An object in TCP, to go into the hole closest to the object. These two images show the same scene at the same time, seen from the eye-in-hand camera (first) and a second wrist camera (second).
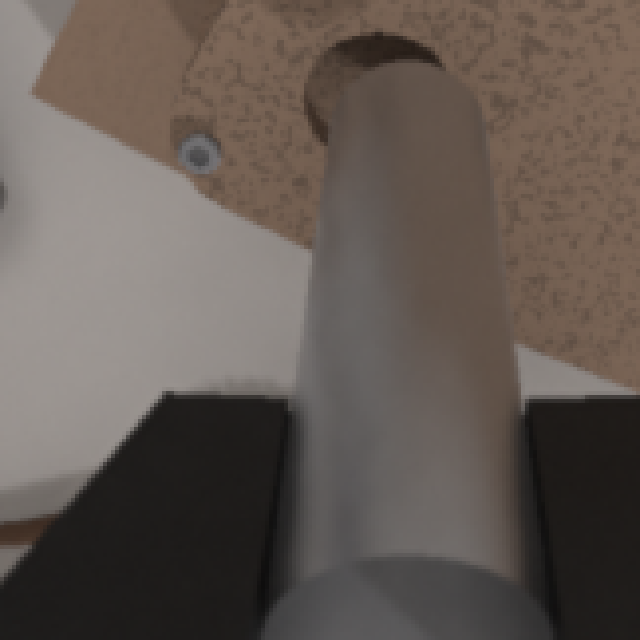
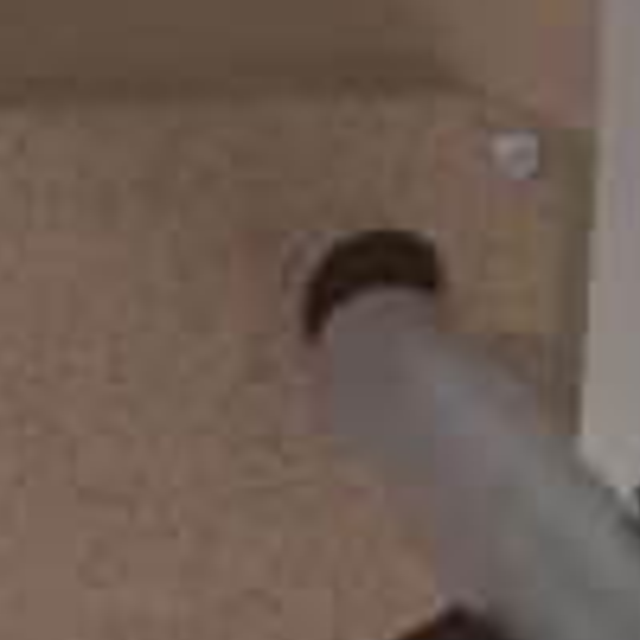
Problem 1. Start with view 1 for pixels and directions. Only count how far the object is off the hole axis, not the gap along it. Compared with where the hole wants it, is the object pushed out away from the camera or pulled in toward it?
Pulled in

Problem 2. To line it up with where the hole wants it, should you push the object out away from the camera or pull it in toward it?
Push out

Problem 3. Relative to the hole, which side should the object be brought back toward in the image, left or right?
Left

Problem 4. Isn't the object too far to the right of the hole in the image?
Yes

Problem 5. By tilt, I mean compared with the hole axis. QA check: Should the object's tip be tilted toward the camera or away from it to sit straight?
The tip should be tilted 4° toward the camera.

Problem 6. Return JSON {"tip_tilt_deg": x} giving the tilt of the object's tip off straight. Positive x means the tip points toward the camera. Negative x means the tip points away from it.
{"tip_tilt_deg": -4}
